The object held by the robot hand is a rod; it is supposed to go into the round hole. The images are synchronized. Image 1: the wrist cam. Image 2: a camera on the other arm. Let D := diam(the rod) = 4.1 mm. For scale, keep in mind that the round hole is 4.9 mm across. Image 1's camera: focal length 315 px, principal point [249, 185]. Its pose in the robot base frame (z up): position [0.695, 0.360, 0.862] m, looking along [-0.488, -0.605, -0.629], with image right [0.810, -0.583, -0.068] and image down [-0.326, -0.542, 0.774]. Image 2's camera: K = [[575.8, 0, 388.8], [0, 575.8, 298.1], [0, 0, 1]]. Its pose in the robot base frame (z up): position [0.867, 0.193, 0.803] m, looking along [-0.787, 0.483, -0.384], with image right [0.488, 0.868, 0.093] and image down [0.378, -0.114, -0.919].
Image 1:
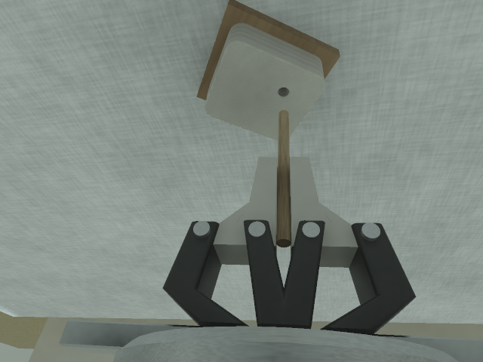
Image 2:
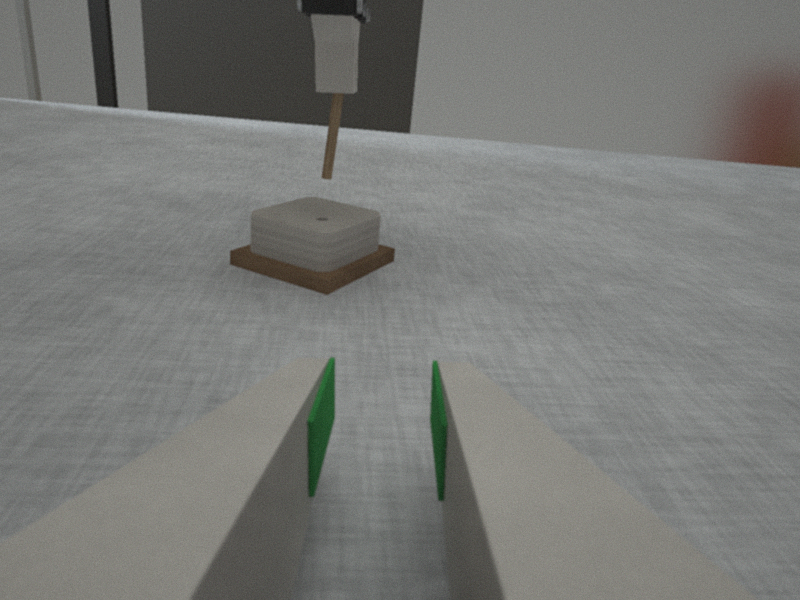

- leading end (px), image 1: [283, 114]
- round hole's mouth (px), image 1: [283, 92]
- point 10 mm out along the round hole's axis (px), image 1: [283, 106]
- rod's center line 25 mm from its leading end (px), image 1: [283, 153]
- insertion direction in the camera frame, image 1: [0.07, -0.77, 0.63]
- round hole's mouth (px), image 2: [321, 218]
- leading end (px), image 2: [326, 178]
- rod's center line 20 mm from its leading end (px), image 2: [333, 128]
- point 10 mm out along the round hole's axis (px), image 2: [322, 195]
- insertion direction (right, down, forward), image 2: [-0.09, 0.92, 0.38]
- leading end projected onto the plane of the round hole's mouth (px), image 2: [324, 219]
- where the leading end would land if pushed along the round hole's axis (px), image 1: [283, 90]
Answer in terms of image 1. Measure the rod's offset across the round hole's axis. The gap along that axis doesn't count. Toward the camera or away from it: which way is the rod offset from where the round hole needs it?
Toward
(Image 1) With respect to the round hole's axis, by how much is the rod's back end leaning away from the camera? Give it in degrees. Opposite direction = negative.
-5
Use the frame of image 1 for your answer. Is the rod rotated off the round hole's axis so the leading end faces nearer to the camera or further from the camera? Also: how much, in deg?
5 degrees further
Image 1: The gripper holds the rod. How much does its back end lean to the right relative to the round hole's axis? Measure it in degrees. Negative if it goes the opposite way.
0
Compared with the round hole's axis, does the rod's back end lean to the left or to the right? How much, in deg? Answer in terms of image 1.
0 degrees
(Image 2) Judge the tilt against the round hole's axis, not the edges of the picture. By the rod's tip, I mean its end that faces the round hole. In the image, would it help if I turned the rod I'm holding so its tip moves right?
Yes
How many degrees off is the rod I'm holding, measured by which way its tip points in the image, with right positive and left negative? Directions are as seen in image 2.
-5°
